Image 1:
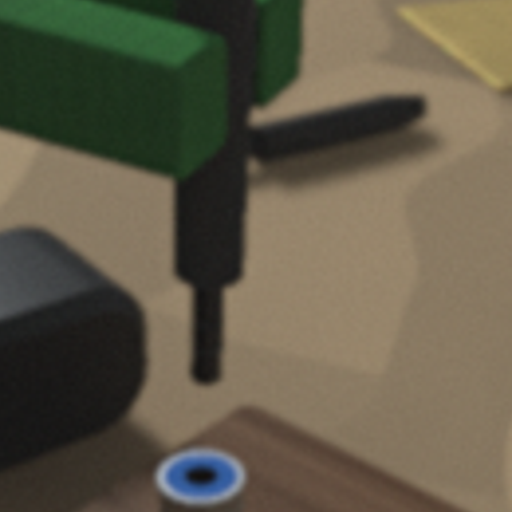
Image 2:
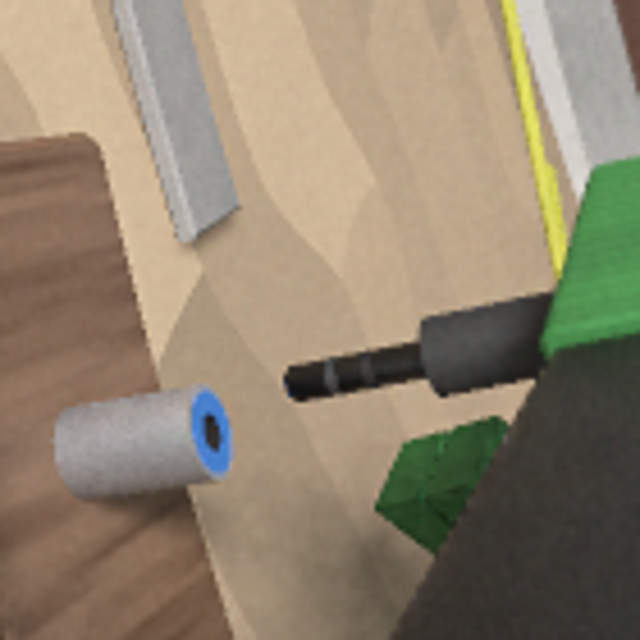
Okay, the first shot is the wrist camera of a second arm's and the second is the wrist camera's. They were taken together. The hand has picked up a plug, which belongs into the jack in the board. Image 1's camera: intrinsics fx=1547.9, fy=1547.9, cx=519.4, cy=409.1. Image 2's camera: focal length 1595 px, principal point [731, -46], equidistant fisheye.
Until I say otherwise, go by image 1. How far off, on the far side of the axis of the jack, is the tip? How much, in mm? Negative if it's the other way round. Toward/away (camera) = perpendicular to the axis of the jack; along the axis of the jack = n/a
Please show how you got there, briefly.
Image 1: tip at [206, 379], jack at [201, 476]
Image 2: tip at [289, 385], jack at [211, 432]
Let g be the gap along the axis, d the offset away from image 1's camera, and s the offset to the right in image 1
s ≈ 0.6 mm
In image 1 it looks 10.5 mm out along the axis: 0.79 g + 0.62 d = 10.5
In image 2 it looks 7.8 mm out along the axis: 0.9 g - 0.35 d + 0.27 s = 7.8
Solving: g = 10.1 mm, d = 4.1 mm
So: 4.1
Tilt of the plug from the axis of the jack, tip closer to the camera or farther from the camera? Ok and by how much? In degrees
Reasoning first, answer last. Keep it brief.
If it were straight, the plug would be seen about 55° from end-on
It's seen about 54° from end-on
Its tail end leans 55 - 54 = 1° closer to the camera, so its tip points farther from the camera
So: Farther, 1°
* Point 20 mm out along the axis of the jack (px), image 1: [199, 323]
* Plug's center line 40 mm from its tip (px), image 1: [214, 35]
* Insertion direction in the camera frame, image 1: [-0.11, 0.81, 0.57]
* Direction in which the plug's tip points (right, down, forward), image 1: [-0.14, 0.80, 0.59]
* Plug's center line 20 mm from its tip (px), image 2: [497, 344]
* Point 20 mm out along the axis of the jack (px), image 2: [405, 397]
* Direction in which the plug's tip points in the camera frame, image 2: [-0.97, 0.24, 0.04]
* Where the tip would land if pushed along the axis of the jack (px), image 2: [192, 402]
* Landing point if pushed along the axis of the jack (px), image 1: [206, 453]
